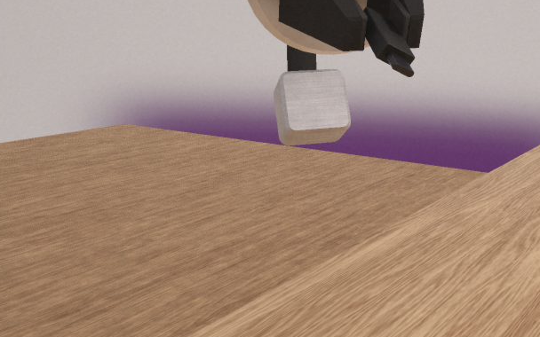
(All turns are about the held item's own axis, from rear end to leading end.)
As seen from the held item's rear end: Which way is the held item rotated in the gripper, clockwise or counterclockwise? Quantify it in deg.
30° counterclockwise
